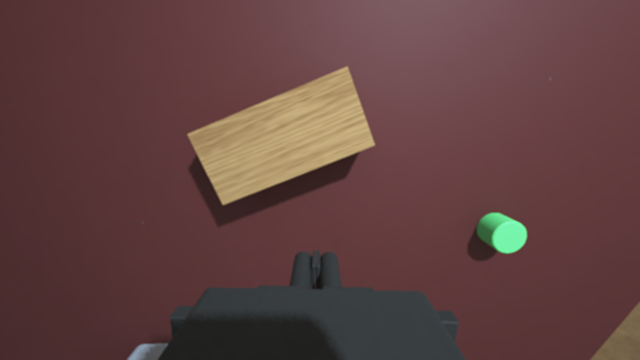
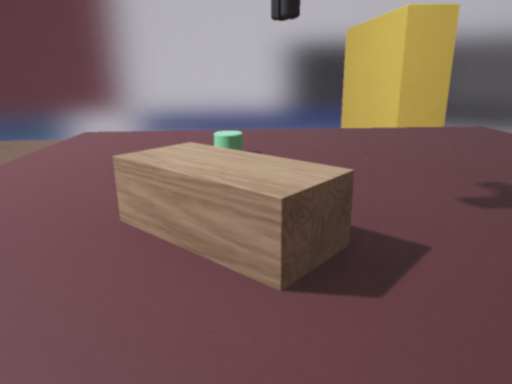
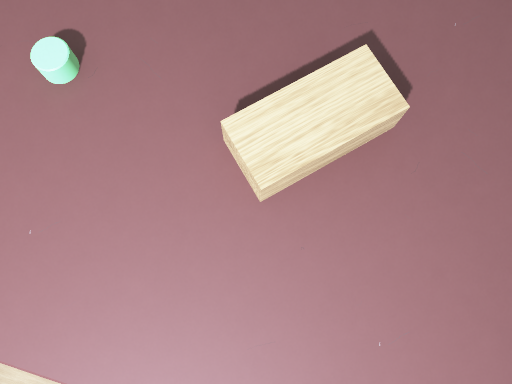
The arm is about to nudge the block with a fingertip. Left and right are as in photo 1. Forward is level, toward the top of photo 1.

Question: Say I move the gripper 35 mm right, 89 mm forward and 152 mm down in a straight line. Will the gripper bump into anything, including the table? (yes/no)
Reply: yes
